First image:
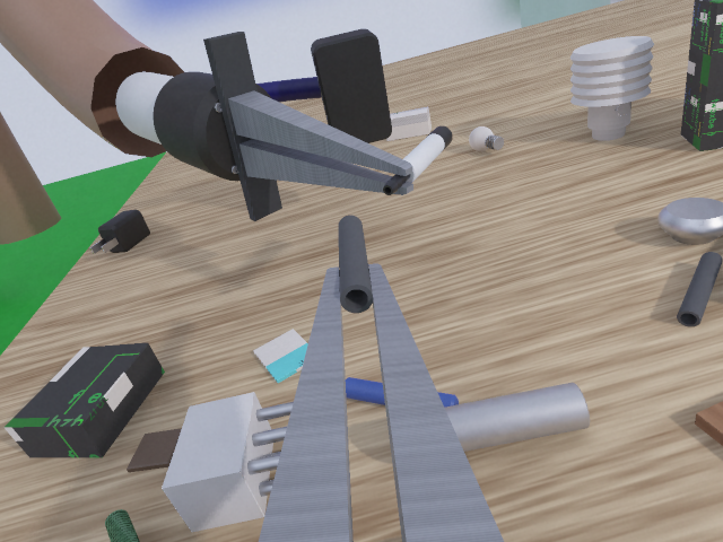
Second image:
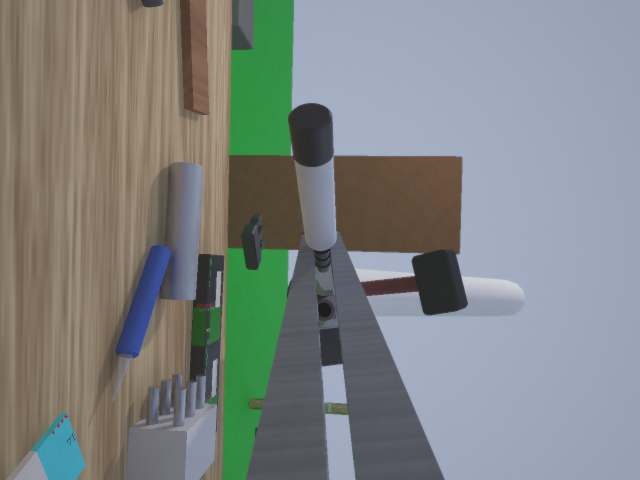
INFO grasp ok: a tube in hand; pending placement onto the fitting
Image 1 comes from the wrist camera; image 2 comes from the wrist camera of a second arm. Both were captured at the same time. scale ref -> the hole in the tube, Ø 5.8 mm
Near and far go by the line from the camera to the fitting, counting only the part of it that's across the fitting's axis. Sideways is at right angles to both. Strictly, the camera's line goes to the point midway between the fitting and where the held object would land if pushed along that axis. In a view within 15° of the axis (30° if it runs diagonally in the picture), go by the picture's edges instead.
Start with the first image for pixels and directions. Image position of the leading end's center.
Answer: (350, 226)
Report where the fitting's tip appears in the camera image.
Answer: (387, 190)
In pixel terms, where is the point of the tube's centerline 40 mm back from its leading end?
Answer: (355, 281)
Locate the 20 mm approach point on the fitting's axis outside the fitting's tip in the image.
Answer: (364, 214)
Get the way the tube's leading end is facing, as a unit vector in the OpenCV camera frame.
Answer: [-0.05, -0.46, 0.89]
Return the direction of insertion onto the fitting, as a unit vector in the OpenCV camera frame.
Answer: [0.46, -0.54, 0.71]
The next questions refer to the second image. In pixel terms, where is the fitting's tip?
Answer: (323, 267)
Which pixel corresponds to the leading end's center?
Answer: (323, 310)
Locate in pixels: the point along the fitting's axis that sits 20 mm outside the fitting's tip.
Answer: (326, 296)
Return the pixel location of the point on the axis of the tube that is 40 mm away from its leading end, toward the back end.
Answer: (333, 303)
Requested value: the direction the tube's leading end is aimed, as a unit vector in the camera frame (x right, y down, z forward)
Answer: [-0.13, -0.08, -0.99]
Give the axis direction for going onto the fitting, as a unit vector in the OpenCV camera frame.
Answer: [-0.06, -0.60, -0.80]
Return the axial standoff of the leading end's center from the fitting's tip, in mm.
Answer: 27.4 mm
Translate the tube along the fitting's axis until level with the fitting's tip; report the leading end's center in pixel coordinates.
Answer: (320, 272)
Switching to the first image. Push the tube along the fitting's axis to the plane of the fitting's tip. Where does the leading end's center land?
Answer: (383, 193)
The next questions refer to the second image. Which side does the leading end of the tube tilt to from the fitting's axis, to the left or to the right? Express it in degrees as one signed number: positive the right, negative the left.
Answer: -7
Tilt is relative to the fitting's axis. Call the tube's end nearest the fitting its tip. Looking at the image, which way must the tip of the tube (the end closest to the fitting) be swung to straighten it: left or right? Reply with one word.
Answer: right
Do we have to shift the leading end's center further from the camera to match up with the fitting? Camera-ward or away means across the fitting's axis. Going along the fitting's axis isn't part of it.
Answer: yes
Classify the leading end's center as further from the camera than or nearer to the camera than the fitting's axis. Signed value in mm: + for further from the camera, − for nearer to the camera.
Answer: -1.8
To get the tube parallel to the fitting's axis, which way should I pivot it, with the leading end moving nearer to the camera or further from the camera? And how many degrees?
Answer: further, 31°
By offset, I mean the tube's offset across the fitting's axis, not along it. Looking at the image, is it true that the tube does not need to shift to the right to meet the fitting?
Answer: No
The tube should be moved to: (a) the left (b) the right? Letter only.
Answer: b
